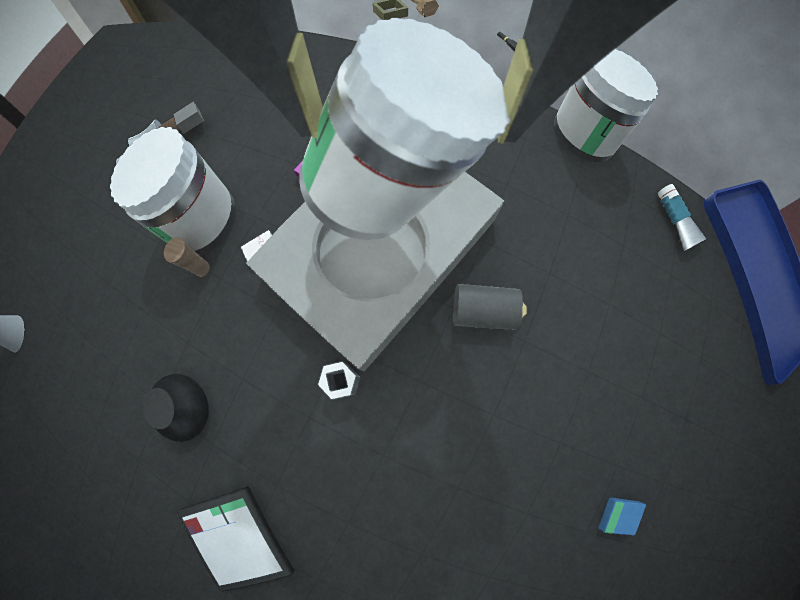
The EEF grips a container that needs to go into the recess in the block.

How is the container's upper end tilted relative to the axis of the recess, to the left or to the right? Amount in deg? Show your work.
Bottom at x=358, y=185
50 mm back along its center line: x=407, y=116
If it were straight, that would be at x=343, y=109
The difference has a component of 61.4 px to the right
At about 2.97 px/mm, that's 61.4 / 2.97 = 20.7 mm
Its upper end leans asin(20.7 / 50) = 24° that way, so its bottom points to the left
So: Right, 24°

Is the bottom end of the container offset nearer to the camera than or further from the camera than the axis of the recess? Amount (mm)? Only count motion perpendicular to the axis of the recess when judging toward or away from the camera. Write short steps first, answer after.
Bottom at x=358, y=185, recess at x=370, y=243
Gap along the axis ≈ 38.1 mm
Pushed straight in, it lands at x=366, y=221
Its miss has a component of 21.8 px further from the camera
Scale that way ≈ 1.68 px/mm
Offset = 21.8 / 1.68 = 13.0 mm
So: Further, 13.0 mm

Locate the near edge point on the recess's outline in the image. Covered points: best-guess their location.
x=381, y=296

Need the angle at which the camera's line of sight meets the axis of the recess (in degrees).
23°
